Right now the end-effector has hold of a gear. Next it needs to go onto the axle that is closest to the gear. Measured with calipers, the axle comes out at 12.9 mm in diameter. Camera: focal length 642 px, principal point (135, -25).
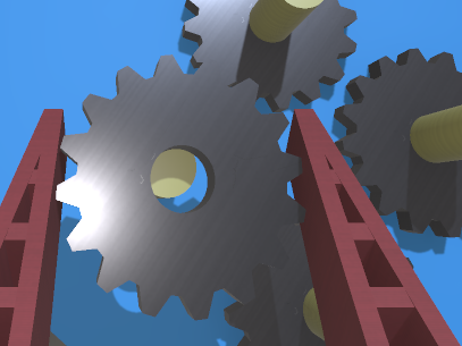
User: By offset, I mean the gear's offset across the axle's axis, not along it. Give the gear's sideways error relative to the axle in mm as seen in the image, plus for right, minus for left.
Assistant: +1.9 mm
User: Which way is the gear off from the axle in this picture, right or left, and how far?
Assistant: Right, 1.9 mm
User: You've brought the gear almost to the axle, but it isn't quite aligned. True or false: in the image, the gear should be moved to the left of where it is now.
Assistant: True
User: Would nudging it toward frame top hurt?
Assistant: No
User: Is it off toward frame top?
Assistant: No
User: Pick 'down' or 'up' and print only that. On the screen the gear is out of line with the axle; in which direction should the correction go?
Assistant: up
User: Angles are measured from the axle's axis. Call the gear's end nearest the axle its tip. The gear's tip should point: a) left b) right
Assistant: b
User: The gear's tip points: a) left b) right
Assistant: a
